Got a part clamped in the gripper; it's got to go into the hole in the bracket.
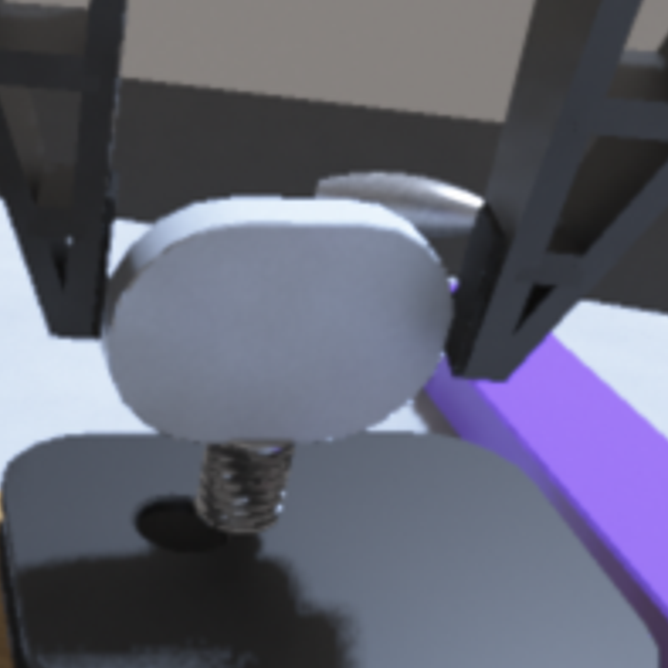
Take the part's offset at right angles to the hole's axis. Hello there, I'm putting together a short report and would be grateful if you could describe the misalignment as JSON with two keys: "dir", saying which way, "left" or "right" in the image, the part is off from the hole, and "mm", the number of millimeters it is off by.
{"dir": "right", "mm": 6.0}
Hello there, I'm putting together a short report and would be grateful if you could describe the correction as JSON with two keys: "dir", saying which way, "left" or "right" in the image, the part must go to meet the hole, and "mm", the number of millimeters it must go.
{"dir": "left", "mm": 6.0}
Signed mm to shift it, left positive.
6.0 mm
